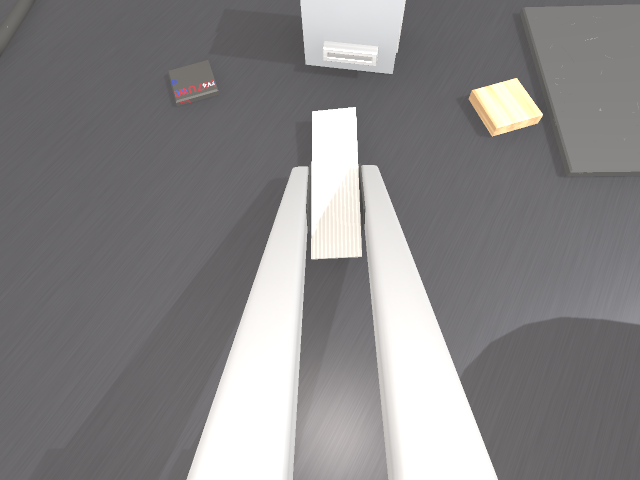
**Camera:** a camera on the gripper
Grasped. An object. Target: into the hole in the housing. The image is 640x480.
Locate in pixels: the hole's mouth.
(349, 57)

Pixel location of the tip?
(333, 110)

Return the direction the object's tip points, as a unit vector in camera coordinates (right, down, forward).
[0.00, -0.93, 0.37]

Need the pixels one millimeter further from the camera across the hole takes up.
2.1

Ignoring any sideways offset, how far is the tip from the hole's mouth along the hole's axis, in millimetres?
25 mm

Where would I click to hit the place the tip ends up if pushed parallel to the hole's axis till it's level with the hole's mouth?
(344, 62)

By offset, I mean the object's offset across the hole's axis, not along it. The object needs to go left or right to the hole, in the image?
Right

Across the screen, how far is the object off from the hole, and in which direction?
1 mm to the left

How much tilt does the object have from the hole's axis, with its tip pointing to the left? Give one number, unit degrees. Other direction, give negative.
11

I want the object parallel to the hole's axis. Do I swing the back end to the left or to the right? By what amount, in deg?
11° left

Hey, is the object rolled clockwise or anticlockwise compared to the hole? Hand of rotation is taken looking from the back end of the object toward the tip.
anticlockwise

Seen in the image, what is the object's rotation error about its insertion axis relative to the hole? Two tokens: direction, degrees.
anticlockwise 6

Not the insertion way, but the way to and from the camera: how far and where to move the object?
3 mm closer to the camera

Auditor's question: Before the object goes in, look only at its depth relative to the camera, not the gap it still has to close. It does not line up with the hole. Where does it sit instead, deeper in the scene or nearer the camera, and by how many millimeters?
Deeper in the scene, 3 mm

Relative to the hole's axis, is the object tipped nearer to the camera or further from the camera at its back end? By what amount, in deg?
2° further

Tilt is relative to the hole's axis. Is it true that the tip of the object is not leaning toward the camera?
No

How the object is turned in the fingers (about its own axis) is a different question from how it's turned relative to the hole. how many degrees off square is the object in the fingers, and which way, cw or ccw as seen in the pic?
6° ccw

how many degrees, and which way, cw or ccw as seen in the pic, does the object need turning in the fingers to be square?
6° cw
